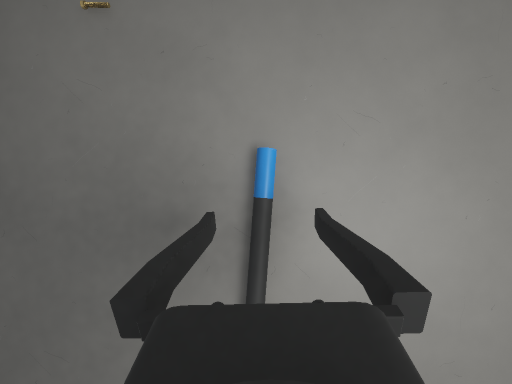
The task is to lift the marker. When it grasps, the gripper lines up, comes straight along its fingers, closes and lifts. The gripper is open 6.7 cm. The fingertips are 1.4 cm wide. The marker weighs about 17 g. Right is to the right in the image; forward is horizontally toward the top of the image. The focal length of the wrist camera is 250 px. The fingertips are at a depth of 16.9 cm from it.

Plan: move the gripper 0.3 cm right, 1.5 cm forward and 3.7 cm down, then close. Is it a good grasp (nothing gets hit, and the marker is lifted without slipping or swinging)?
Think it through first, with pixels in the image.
Open fingertips: (227, 197) and (309, 194)
Their height above the table: 0.9 cm
Way in: clear.
The fingers overlap it by 1.0 cm from their tips.
Width at the pads: 1.7 cm
Once gripped, the pads press on it about 10° from head-on.
Weight: about 17 g
Center of mass: (260, 233)
The pads can hold that.
Answer: Yes.

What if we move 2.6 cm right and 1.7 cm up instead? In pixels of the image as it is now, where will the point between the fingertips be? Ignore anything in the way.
(308, 222)
